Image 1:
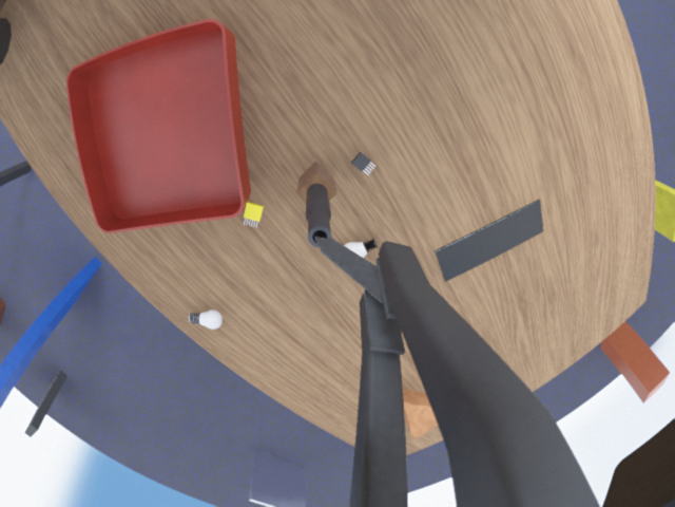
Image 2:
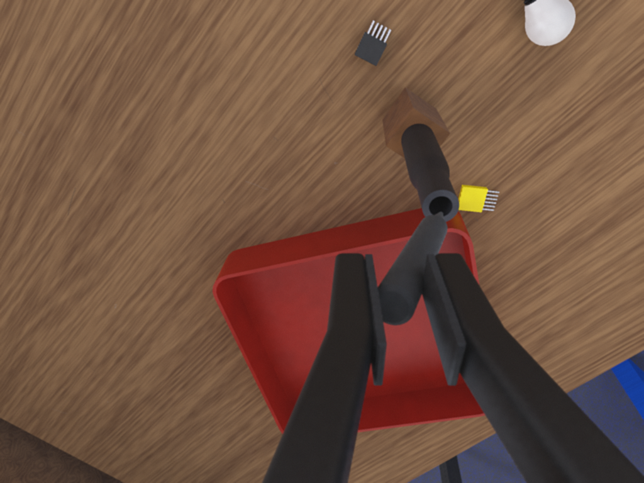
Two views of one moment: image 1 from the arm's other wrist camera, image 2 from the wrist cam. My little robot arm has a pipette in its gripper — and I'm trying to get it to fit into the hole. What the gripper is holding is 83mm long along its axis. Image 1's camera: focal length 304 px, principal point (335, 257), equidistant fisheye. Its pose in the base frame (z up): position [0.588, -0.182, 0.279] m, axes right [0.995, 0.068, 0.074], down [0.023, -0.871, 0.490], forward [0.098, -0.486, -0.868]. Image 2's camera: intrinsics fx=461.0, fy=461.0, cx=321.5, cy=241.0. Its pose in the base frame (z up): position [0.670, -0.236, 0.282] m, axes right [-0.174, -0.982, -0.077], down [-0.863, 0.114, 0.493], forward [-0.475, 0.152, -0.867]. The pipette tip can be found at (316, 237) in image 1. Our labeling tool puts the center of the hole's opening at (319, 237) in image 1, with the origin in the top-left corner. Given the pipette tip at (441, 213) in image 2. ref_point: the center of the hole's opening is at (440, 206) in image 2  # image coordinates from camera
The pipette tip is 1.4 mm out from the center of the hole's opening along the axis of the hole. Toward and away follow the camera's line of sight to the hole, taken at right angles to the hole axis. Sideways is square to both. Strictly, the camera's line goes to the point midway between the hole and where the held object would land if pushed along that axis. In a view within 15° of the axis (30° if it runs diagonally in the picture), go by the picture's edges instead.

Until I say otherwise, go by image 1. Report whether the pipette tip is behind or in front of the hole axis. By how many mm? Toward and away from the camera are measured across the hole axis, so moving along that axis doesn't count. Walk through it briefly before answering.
Image 1: leading end at (316, 237), hole at (319, 237)
Image 2: leading end at (441, 213), hole at (440, 206)
Let g be the gap along the axis, d the offset away from image 1's camera, and s the offset to the right in image 1
s ≈ -2.0 mm
In image 1 it looks 0.2 mm out along the axis: 0.43 g + 0.9 d + 0.01 s = 0.2
In image 2 it looks -0.7 mm across the axis (right is positive): 0.99 d + 0.14 s = -0.7
Solving: g = 1.4 mm, d = -0.4 mm
Final answer: in front, 0.4 mm

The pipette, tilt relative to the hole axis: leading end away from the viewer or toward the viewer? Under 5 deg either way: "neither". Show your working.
Leading end at (316, 237)
50 mm back along its center line: (351, 263)
If it were straight, that would be at (318, 292)
The difference has a component of 22.5 px toward the viewer
At about 2.12 px/mm, that's 22.5 / 2.12 = 10.6 mm
Its tail end leans asin(10.6 / 50) = 12° that way, so its leading end points away from the viewer
Final answer: away

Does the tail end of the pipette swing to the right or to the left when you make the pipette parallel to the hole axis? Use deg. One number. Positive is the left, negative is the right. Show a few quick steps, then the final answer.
Leading end at (316, 237)
50 mm back along its center line: (351, 263)
If it were straight, that would be at (318, 292)
The difference has a component of 34.5 px to the right
At about 2.54 px/mm, that's 34.5 / 2.54 = 13.6 mm
Its tail end leans asin(13.6 / 50) = 16° that way, so its leading end points to the left
Final answer: 16

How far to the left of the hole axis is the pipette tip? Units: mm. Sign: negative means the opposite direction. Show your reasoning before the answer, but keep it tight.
Leading end at (316, 237), hole at (319, 237)
Gap along the axis ≈ 1.4 mm
Pushed straight in, it lands at (316, 236)
Its miss has a component of 3.7 px to the left
Scale that way ≈ 1.84 px/mm
Offset = 3.7 / 1.84 = 2.0 mm
Final answer: 2.0
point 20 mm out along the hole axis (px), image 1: (321, 254)
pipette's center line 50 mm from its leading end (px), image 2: (418, 255)
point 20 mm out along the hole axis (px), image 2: (449, 233)
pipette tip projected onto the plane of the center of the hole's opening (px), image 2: (440, 211)
